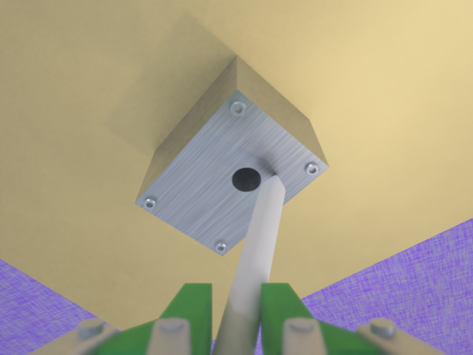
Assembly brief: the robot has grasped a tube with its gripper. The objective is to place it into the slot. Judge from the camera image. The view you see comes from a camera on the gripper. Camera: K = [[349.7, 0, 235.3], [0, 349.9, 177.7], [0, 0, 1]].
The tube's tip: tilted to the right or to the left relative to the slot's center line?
right
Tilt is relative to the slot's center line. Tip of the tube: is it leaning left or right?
Right.
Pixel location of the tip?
[275, 177]
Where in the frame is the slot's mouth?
[246, 180]
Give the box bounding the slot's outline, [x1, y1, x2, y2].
[231, 167, 261, 191]
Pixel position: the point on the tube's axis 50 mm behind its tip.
[256, 259]
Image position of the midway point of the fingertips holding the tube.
[236, 313]
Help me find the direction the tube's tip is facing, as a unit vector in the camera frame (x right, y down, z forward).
[0.22, -0.54, 0.81]
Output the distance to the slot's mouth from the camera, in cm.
16.0 cm
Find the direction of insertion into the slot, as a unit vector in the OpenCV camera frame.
[0.00, -0.56, 0.83]
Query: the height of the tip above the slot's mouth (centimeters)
0.2 cm
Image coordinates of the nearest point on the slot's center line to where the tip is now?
[246, 182]
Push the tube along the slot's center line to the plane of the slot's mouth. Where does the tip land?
[275, 175]
